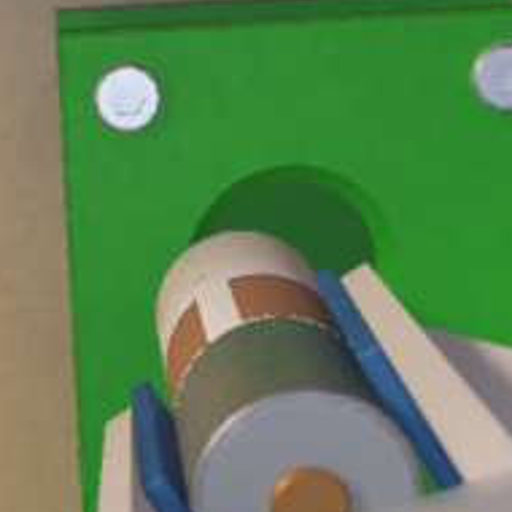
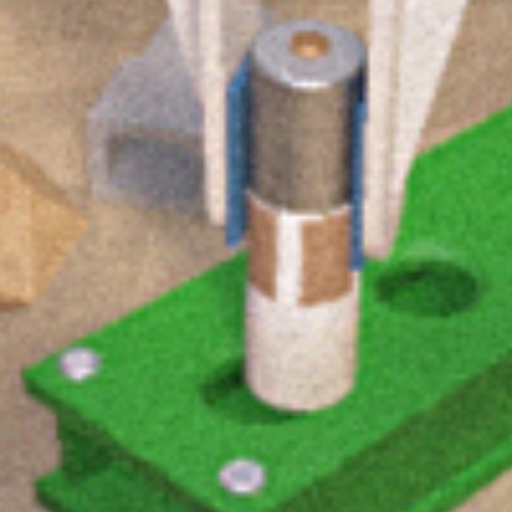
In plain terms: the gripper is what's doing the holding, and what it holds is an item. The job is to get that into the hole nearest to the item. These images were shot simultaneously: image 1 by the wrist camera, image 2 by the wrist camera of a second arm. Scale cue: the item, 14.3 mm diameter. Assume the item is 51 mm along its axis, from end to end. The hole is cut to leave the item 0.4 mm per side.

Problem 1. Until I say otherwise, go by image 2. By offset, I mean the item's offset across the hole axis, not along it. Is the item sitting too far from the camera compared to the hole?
No
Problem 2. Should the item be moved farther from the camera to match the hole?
Yes
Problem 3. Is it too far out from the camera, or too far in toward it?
Too far in toward the camera, 1 mm.
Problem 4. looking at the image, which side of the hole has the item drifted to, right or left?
right
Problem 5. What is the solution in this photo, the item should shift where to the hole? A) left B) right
A
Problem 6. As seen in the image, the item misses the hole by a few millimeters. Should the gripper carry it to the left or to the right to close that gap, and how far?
To the left, 6 mm
